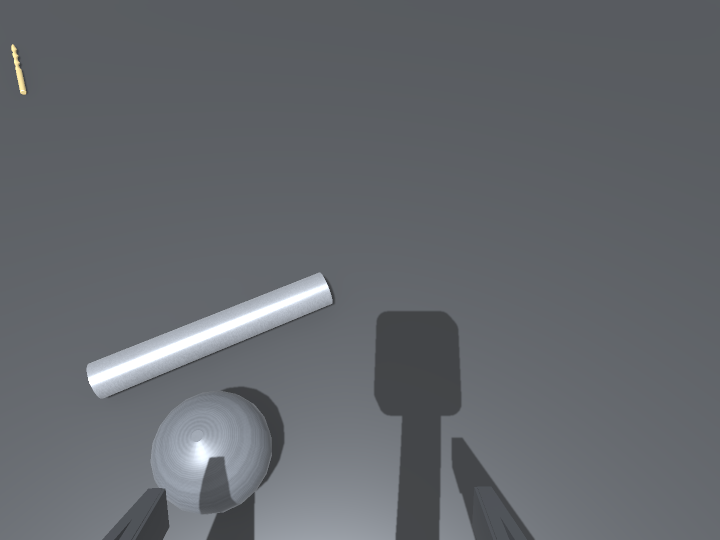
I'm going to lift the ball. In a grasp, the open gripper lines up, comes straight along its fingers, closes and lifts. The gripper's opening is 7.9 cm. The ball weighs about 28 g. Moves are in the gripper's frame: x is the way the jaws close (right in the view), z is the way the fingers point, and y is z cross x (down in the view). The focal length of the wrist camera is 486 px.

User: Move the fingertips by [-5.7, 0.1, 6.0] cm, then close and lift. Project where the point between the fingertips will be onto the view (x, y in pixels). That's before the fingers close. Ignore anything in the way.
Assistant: [182, 399]

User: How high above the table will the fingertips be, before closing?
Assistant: 3.7 cm

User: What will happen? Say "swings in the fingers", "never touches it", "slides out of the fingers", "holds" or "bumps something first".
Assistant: slides out of the fingers

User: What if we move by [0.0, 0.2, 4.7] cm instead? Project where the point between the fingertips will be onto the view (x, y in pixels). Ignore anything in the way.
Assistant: [330, 419]

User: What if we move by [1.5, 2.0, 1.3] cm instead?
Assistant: [377, 534]

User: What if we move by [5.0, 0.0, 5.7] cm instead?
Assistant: [465, 399]

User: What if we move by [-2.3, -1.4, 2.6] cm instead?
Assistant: [251, 409]

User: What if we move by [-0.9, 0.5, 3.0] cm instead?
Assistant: [298, 453]

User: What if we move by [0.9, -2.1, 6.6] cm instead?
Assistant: [355, 339]

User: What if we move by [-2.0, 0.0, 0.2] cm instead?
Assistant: [244, 502]
